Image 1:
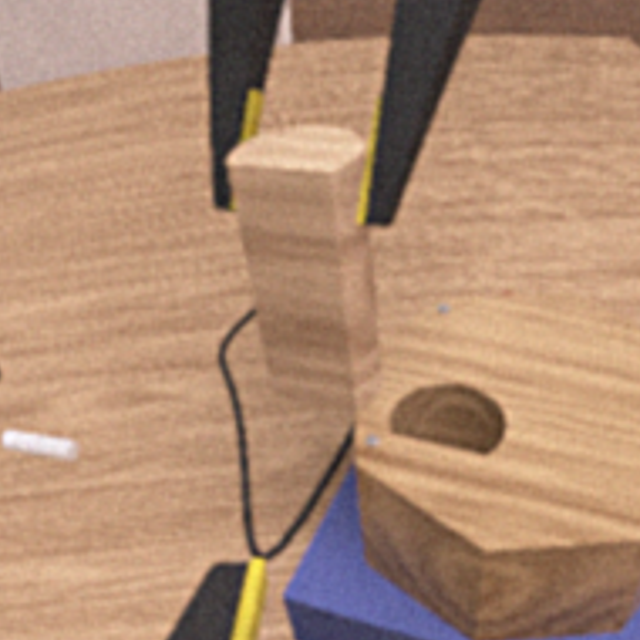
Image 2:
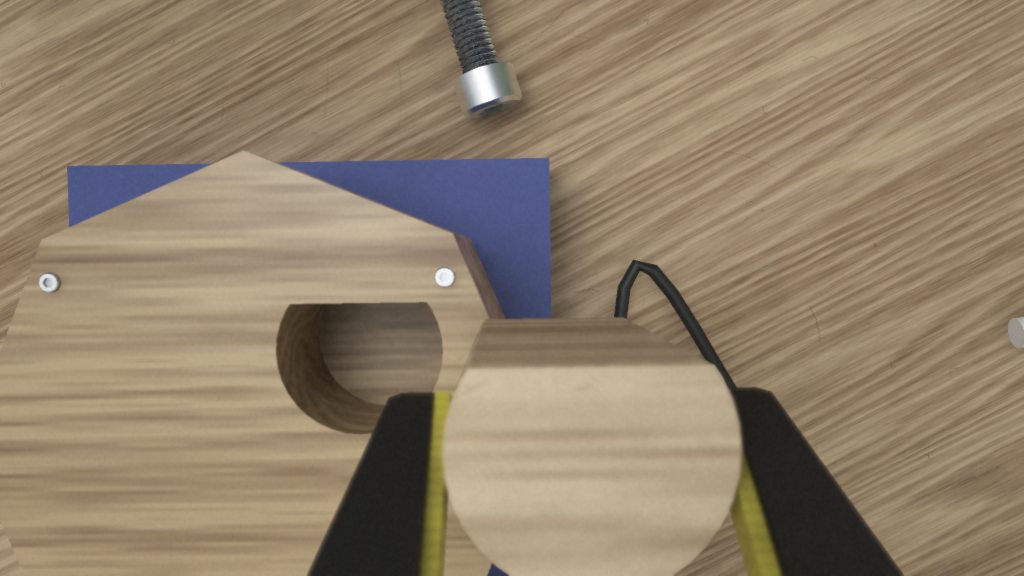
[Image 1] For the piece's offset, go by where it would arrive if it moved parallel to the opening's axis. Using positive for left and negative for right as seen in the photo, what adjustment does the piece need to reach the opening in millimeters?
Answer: -38 mm
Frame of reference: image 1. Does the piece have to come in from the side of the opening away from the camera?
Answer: Yes
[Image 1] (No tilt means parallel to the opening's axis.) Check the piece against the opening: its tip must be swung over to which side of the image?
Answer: Left
